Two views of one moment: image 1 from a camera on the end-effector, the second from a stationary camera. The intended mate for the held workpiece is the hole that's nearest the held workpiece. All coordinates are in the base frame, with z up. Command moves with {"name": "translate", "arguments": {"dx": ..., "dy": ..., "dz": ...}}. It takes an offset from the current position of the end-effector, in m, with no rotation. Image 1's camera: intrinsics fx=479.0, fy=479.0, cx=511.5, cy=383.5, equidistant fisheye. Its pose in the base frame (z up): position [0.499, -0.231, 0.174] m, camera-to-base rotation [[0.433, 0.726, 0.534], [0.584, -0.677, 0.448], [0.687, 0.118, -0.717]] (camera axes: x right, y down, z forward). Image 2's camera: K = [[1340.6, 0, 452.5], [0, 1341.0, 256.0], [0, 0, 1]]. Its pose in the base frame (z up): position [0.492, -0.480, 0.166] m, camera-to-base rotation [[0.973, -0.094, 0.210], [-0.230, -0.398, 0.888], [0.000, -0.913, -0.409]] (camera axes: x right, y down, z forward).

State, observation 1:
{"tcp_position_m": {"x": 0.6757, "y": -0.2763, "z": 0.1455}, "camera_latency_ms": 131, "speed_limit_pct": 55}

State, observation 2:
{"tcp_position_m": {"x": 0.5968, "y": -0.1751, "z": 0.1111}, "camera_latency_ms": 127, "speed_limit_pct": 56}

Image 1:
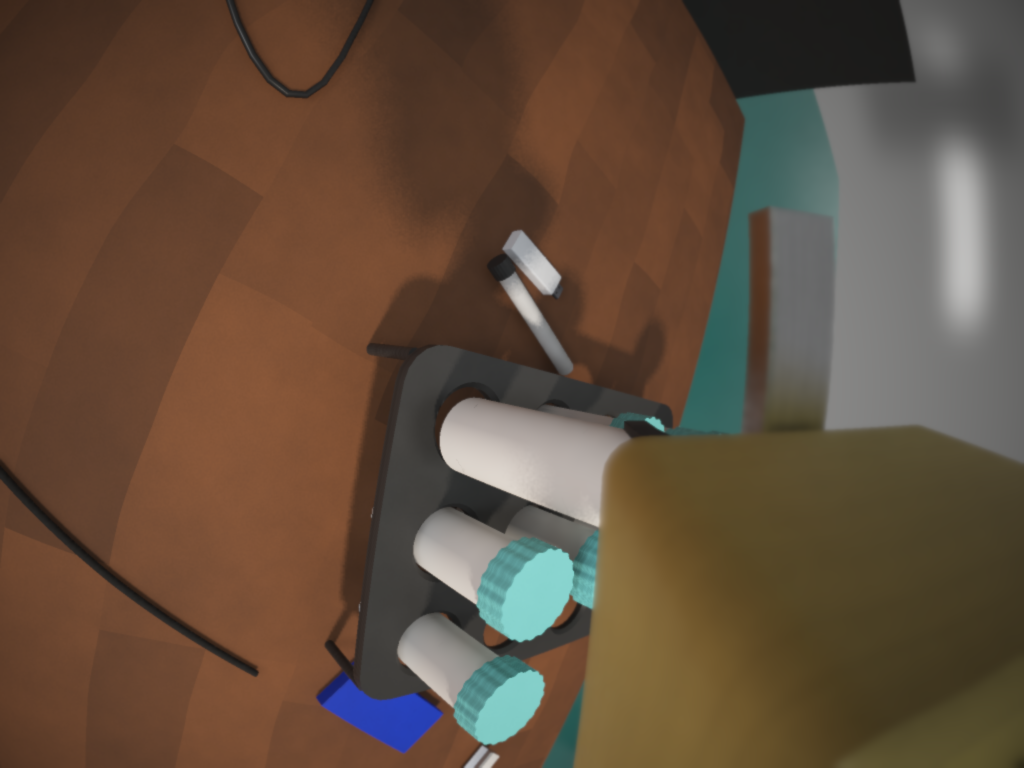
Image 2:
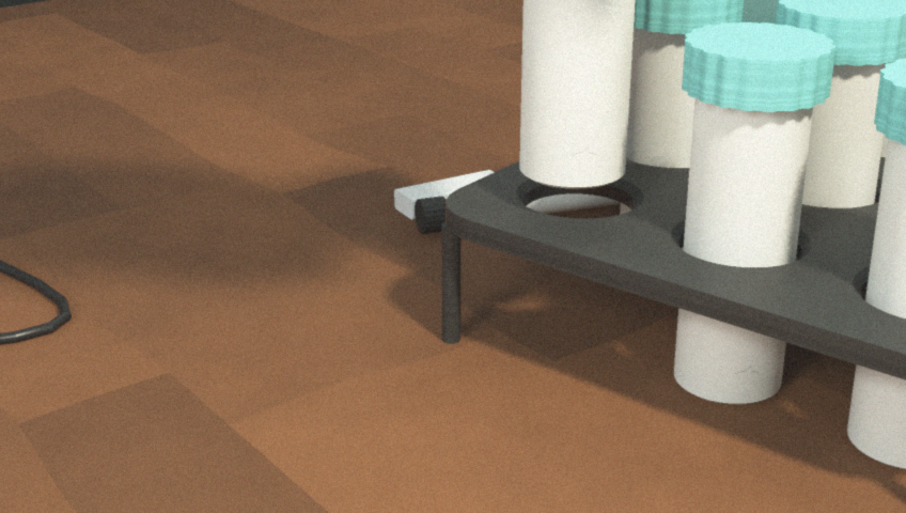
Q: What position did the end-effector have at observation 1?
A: {"x": 0.6757, "y": -0.2763, "z": 0.1455}
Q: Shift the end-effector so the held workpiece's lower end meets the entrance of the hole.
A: {"name": "translate", "arguments": {"dx": 0.0043, "dy": 0.0060, "dz": -0.0088}}
